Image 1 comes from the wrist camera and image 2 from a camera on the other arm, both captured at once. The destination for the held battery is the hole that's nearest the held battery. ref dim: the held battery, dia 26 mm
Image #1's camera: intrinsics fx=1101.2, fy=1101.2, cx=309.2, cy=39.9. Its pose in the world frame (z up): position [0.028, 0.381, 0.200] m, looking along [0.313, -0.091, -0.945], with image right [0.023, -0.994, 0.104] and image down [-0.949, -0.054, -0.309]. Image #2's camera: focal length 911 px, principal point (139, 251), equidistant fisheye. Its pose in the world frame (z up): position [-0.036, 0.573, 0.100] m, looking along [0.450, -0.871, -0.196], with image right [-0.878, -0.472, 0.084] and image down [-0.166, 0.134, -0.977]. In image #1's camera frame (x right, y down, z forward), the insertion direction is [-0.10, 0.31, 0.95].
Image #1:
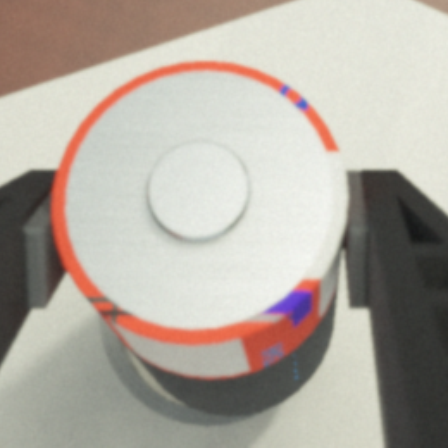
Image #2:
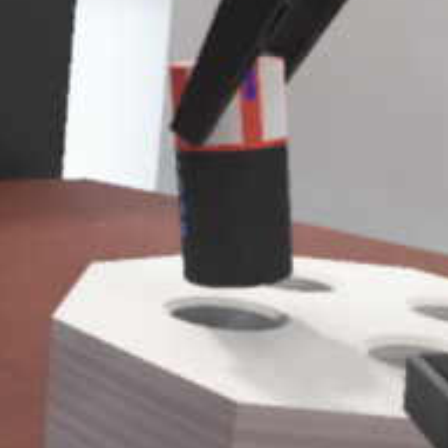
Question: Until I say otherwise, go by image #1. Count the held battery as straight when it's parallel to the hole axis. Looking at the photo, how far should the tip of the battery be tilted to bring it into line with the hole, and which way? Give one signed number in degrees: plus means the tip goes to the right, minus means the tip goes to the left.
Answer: -5.9°
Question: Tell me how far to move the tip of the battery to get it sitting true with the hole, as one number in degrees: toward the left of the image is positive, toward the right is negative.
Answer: 5.9°
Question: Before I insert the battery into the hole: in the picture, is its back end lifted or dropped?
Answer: Lifted
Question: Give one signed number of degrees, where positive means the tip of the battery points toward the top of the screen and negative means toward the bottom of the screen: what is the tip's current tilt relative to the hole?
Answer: -7.2
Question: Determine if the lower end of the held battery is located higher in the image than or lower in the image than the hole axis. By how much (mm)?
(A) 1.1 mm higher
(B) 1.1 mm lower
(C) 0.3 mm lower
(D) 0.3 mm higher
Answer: B
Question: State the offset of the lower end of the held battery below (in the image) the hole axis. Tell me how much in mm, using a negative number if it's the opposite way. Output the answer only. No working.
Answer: +1.1
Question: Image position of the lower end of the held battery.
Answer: (234, 310)
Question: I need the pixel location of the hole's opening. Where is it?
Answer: (212, 307)
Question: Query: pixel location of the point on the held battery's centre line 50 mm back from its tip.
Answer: (199, 193)
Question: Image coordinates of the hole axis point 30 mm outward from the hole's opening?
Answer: (217, 286)
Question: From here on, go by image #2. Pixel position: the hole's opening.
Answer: (225, 312)
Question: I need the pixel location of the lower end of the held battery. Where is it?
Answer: (238, 274)
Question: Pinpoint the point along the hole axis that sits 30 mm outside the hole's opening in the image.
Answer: (239, 186)
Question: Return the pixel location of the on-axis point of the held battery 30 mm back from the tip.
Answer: (231, 148)
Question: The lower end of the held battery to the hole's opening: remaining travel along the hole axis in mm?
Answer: 8.8 mm
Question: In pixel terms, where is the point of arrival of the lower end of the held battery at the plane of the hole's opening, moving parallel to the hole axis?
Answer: (234, 310)
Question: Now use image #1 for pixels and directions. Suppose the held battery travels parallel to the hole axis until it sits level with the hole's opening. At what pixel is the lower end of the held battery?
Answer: (232, 315)
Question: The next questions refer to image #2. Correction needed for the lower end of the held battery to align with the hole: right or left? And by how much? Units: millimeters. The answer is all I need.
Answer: Left, 1.9 mm
